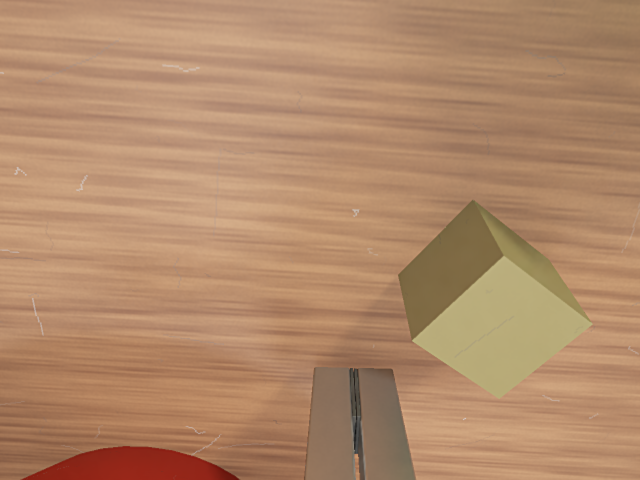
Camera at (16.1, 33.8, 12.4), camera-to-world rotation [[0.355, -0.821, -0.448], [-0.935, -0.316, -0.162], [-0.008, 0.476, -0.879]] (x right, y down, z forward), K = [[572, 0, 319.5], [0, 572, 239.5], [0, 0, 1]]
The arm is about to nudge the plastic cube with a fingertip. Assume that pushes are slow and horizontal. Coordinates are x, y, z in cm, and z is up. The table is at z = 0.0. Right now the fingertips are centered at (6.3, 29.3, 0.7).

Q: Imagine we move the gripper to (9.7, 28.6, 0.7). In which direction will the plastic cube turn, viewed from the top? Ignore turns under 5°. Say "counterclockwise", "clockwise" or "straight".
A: clockwise

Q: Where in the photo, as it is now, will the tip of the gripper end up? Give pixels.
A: (432, 295)

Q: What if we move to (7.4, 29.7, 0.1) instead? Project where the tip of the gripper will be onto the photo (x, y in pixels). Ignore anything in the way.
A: (351, 337)
